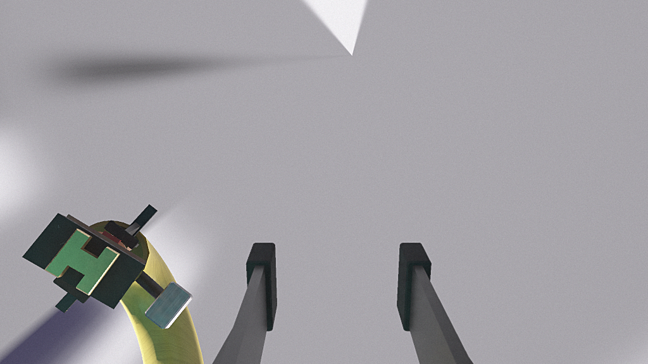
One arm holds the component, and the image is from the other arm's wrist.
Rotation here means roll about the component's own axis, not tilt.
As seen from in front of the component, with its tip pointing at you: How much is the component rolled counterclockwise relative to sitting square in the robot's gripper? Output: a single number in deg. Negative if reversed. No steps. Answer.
5.9
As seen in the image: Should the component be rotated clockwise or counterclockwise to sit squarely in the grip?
clockwise
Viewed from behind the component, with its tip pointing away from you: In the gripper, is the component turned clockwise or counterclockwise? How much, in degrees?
clockwise, 5.9 degrees
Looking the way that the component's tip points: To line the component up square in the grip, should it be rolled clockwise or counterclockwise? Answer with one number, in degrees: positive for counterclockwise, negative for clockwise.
5.9
